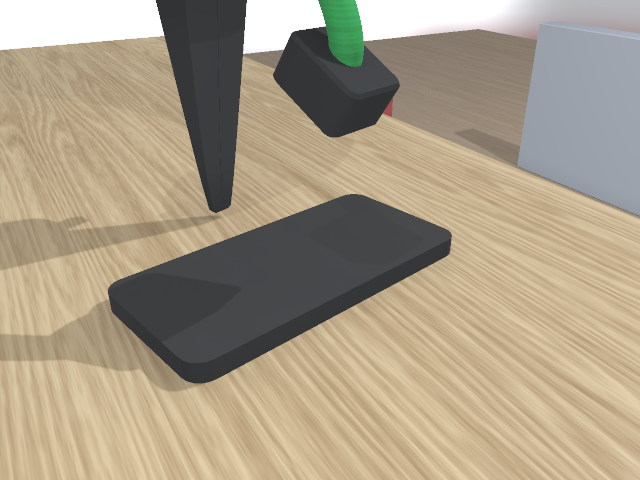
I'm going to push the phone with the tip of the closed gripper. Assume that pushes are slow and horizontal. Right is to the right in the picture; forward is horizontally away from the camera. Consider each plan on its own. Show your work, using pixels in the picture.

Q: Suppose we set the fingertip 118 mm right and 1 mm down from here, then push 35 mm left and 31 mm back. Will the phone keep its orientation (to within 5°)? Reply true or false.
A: Center of mass: (293, 267)
Path: (423, 210) to (367, 235)
The line of the push goes through the center of mass.
That leaves almost no lever to turn it.
Answer: true

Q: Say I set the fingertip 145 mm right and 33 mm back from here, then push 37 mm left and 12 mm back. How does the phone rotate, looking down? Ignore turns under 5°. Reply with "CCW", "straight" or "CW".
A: Center of mass: (293, 267)
Path: (484, 235) to (417, 246)
The line of the push goes through the center of mass.
That leaves almost no lever to turn it.
Answer: straight
